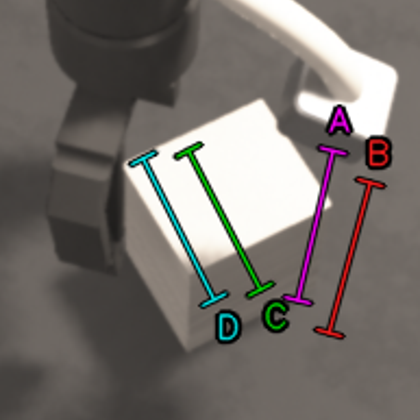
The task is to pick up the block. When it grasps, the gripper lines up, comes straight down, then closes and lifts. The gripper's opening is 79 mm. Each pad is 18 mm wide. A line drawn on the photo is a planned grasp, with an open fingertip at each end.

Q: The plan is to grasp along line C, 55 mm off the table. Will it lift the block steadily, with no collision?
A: Yes
